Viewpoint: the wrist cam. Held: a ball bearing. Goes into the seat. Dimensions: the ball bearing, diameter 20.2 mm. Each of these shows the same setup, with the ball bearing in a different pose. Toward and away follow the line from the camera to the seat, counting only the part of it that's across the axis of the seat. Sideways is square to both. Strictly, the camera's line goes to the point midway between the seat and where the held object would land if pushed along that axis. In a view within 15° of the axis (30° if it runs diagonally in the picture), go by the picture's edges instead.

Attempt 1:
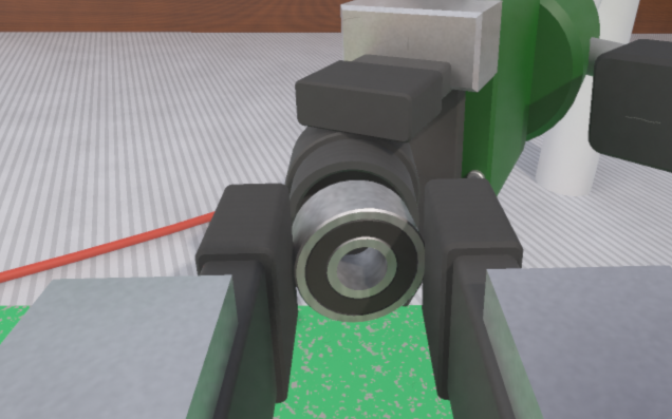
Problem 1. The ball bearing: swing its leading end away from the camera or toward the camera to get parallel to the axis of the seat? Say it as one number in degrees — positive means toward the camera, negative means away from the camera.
0
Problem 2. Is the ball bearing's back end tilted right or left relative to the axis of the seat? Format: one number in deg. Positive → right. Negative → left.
9
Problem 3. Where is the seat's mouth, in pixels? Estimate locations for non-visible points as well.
[352, 221]
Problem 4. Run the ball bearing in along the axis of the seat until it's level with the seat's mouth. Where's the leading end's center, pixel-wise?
[351, 200]

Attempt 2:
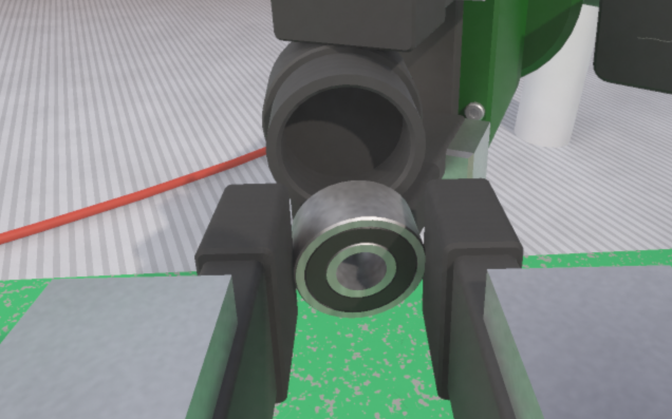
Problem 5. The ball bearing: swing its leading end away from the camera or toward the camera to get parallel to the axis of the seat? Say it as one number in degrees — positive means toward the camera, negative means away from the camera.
-5
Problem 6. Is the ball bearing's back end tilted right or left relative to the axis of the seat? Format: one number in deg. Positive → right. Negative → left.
4
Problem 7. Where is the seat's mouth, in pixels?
[346, 150]
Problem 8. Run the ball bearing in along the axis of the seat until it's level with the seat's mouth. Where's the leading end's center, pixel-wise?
[351, 225]

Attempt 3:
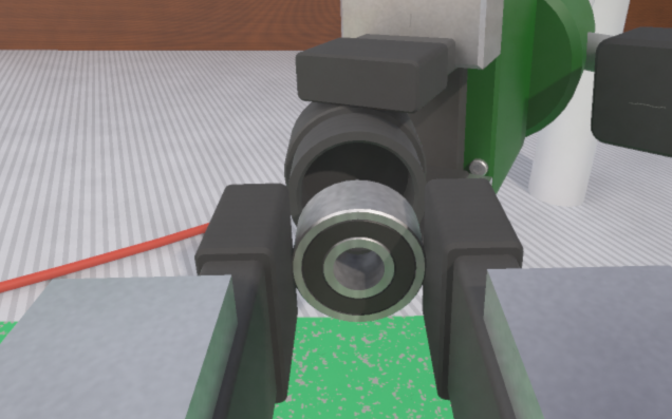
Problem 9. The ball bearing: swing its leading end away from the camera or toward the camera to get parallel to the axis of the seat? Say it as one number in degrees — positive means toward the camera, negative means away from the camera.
-2
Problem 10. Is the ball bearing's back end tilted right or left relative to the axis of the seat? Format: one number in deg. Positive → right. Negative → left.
-1
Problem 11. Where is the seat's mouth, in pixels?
[357, 197]
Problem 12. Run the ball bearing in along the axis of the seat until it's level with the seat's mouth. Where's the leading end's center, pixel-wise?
[356, 210]

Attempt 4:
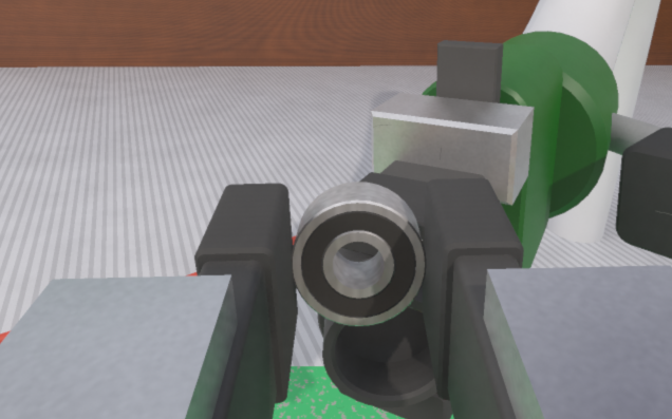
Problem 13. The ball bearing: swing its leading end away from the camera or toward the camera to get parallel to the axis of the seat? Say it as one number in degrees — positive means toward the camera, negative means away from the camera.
7
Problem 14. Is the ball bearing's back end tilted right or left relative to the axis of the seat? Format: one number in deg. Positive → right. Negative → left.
0
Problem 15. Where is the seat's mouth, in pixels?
[390, 354]
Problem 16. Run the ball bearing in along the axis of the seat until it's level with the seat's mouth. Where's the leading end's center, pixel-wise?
[358, 235]

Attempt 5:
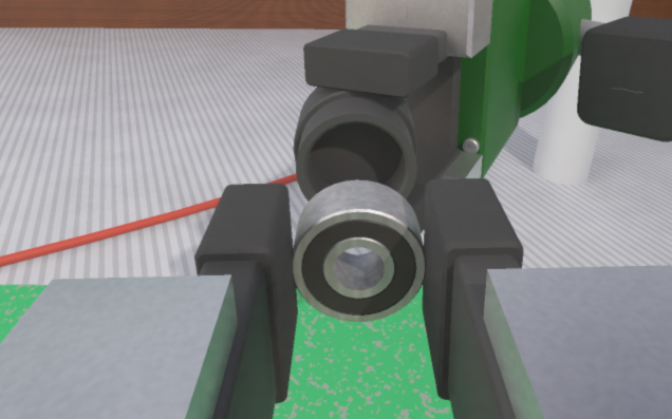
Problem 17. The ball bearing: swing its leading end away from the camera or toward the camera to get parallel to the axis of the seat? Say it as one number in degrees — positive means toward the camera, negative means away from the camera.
0
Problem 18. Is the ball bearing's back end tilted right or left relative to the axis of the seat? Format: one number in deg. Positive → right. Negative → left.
0
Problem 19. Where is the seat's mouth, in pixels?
[356, 170]
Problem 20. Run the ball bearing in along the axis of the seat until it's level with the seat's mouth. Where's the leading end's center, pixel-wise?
[356, 170]

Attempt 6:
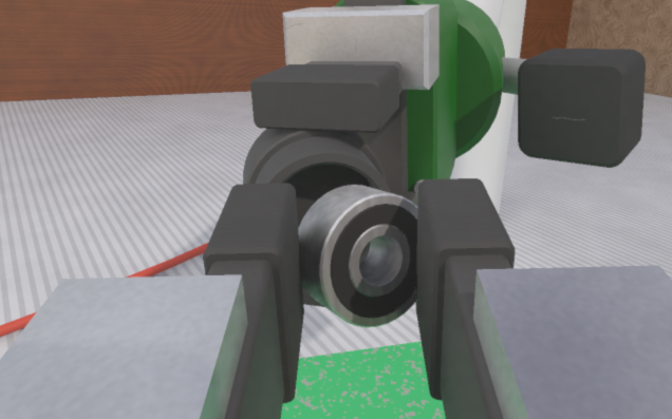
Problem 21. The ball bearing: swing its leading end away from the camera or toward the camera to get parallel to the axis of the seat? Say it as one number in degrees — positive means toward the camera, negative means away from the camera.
4
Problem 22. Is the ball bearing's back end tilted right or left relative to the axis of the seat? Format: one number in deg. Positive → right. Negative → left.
21
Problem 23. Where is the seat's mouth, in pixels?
[326, 220]
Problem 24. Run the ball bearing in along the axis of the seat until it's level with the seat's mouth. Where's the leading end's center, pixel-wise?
[341, 226]
